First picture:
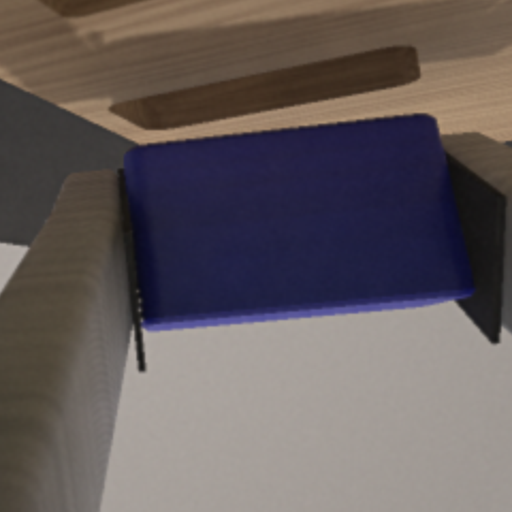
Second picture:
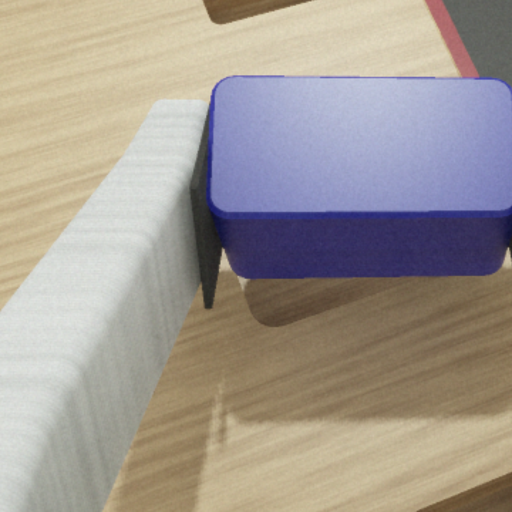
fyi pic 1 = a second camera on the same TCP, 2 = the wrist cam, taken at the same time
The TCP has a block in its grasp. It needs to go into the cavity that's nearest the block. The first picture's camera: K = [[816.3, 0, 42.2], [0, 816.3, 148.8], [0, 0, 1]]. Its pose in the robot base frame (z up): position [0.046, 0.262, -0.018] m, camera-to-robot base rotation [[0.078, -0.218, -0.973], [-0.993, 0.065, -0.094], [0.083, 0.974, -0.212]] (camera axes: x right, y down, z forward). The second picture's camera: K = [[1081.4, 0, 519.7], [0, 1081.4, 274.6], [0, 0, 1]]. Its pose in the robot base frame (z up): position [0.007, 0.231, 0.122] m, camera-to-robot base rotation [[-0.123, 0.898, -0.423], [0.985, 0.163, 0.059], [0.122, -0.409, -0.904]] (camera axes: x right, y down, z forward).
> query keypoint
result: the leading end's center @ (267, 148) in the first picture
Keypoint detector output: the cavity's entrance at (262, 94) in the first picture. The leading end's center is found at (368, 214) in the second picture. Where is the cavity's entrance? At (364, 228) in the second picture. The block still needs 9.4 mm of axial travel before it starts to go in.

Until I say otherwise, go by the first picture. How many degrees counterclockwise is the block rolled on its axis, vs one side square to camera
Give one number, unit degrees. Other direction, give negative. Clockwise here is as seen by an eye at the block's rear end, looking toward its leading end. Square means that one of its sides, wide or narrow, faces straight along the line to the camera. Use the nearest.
-10
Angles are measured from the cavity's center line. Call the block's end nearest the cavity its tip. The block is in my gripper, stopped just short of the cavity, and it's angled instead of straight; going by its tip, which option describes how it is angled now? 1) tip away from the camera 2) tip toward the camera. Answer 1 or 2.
1
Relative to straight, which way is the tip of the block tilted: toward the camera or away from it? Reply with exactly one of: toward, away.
away
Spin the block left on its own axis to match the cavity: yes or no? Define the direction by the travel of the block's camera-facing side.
Yes
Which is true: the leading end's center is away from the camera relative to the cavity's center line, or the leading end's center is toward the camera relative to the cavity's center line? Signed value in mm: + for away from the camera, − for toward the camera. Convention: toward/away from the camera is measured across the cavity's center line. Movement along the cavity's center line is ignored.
-2.0
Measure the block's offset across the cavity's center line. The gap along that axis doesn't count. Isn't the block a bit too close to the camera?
Yes
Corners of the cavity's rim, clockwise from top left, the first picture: (99, 106), (415, 41), (422, 82), (150, 133)
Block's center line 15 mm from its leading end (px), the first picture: (283, 242)
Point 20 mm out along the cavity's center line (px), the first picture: (280, 216)
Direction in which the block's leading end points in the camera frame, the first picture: [-0.08, -0.96, 0.27]
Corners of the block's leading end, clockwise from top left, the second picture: (237, 156), (494, 156), (500, 272), (233, 276)
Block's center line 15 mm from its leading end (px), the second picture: (367, 175)
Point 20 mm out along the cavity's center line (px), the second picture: (363, 173)
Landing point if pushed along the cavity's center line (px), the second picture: (368, 238)
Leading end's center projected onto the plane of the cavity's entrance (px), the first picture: (259, 91)
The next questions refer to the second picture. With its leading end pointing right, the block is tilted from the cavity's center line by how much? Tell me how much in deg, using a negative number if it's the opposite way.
0
